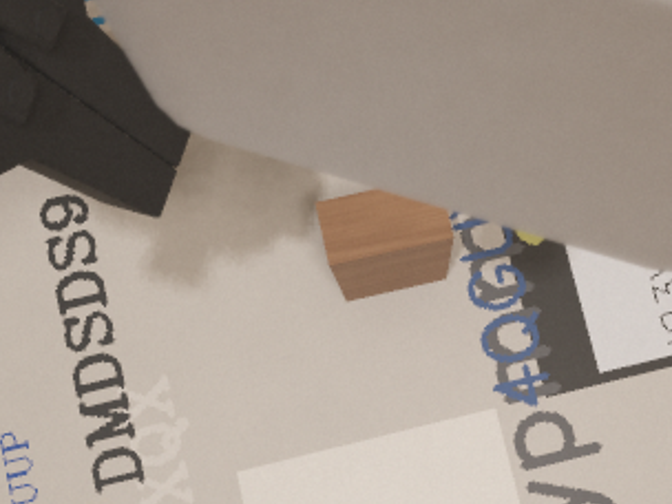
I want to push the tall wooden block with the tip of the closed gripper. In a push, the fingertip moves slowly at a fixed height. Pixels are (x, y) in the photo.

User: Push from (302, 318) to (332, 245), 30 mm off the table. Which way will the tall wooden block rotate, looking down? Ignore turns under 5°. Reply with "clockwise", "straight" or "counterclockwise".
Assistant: clockwise
